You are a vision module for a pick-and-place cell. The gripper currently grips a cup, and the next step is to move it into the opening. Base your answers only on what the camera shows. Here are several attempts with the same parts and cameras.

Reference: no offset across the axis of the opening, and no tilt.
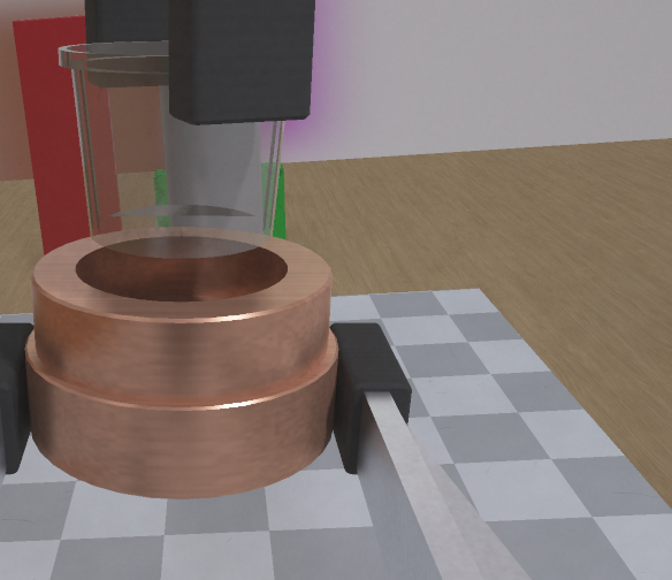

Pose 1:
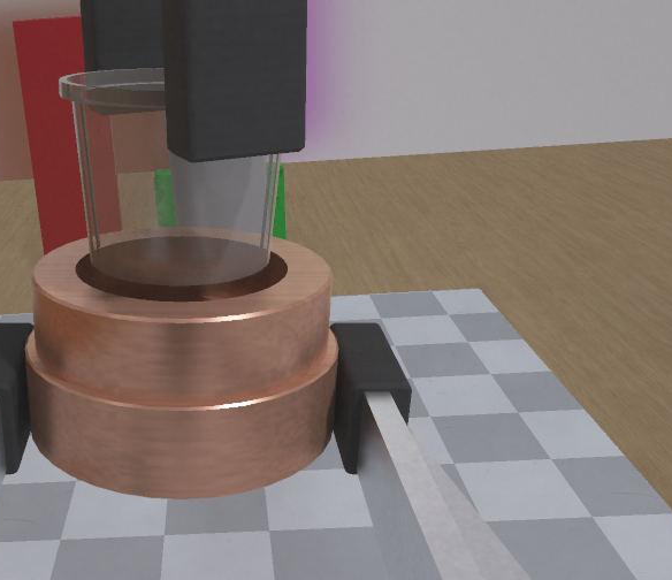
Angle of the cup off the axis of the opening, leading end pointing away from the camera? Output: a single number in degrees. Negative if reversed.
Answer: 0.0
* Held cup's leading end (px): (180, 256)
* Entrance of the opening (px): (181, 265)
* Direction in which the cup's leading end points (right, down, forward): [0.00, 0.94, 0.33]
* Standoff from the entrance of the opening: 1.0 mm

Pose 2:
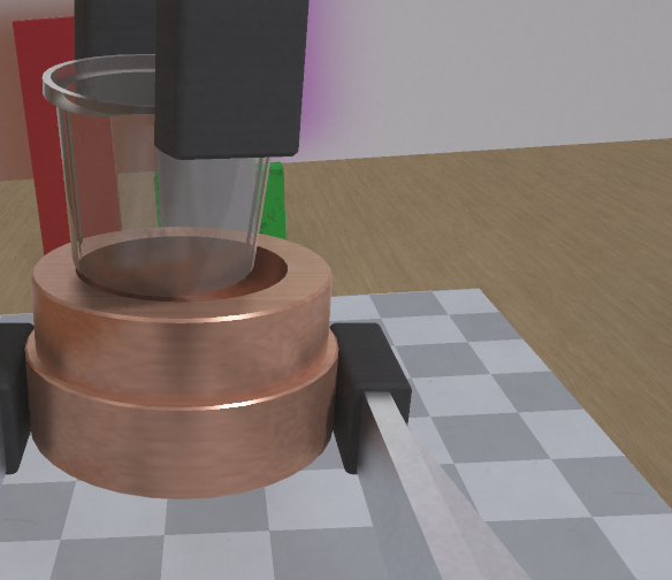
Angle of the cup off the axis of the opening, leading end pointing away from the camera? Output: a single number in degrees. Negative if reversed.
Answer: 6.6
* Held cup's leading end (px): (163, 256)
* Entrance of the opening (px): (181, 265)
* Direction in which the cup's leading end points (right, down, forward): [-0.04, 0.90, 0.44]
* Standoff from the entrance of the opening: 1.7 mm

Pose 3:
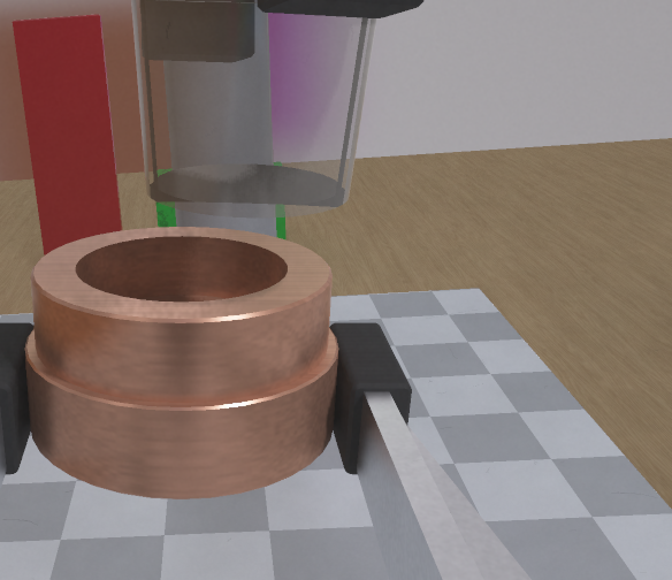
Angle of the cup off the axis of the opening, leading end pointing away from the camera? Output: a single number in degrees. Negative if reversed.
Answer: 0.9
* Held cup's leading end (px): (246, 190)
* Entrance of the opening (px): (181, 265)
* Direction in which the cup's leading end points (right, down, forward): [-0.01, 0.94, 0.35]
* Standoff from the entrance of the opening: 13.0 mm

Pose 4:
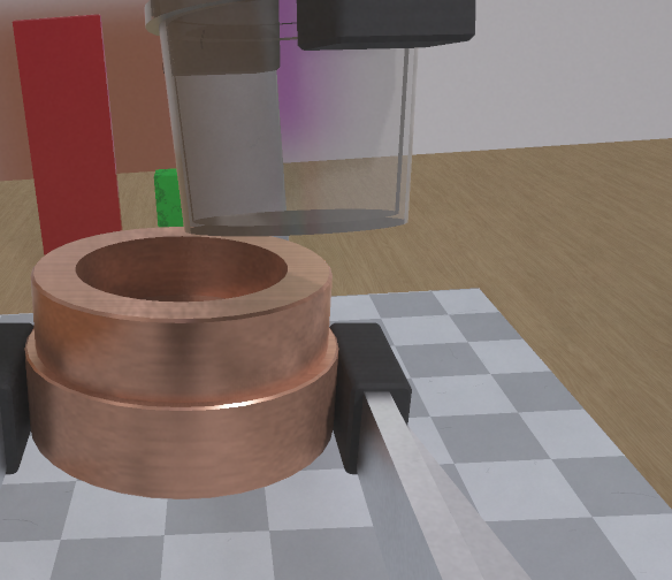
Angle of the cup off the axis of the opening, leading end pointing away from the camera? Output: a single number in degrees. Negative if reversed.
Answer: -10.7
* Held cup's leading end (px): (294, 225)
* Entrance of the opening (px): (181, 265)
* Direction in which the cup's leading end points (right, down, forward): [0.05, 0.99, 0.15]
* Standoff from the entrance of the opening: 11.2 mm

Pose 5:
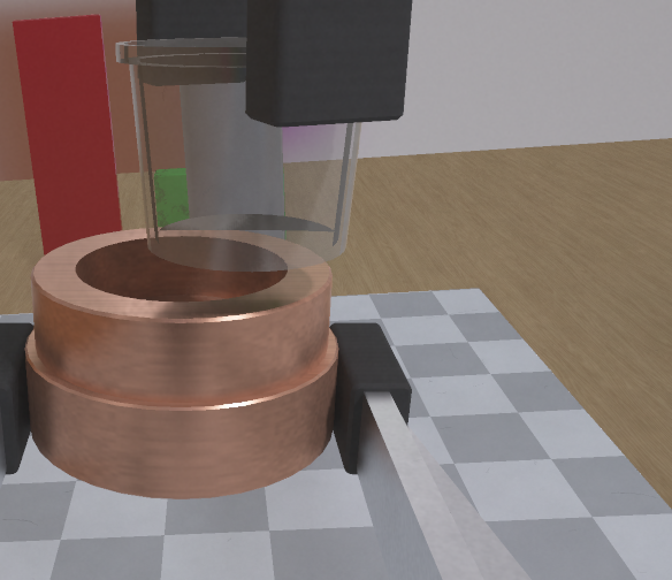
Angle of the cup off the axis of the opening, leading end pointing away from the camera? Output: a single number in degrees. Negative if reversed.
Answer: -1.0
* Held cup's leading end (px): (245, 242)
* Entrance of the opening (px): (181, 265)
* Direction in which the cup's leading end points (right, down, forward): [0.01, 0.95, 0.32]
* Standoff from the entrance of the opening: 6.2 mm

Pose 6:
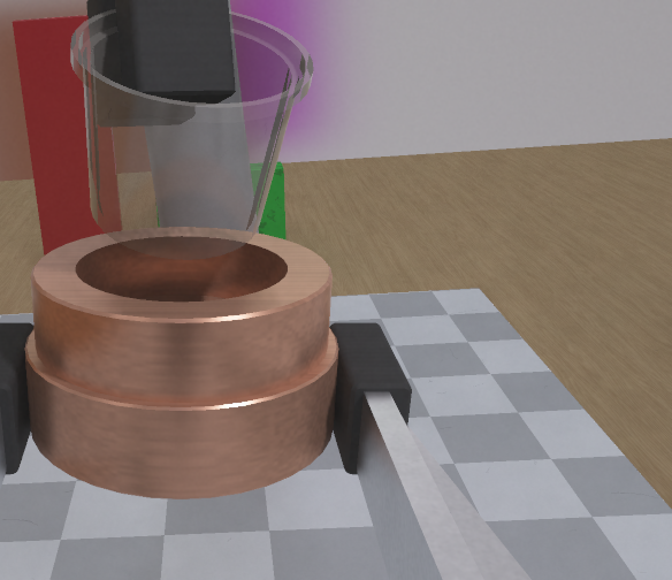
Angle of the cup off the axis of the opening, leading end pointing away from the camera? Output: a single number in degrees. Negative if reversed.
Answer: 20.0
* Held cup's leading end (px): (176, 207)
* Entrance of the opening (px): (181, 265)
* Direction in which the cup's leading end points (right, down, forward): [-0.10, 0.77, 0.63]
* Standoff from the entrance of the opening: 6.2 mm

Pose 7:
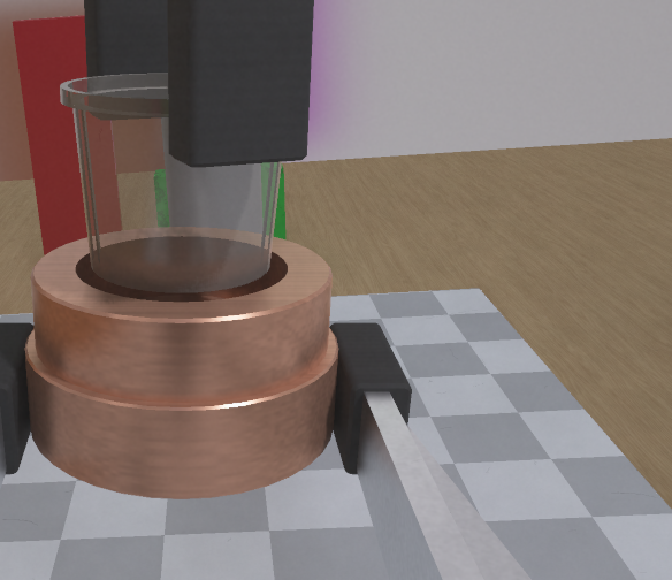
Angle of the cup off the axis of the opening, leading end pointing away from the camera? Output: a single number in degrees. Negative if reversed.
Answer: 0.4
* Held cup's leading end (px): (180, 262)
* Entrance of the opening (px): (181, 265)
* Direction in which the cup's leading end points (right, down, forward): [0.00, 0.94, 0.34]
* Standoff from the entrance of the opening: 0.2 mm
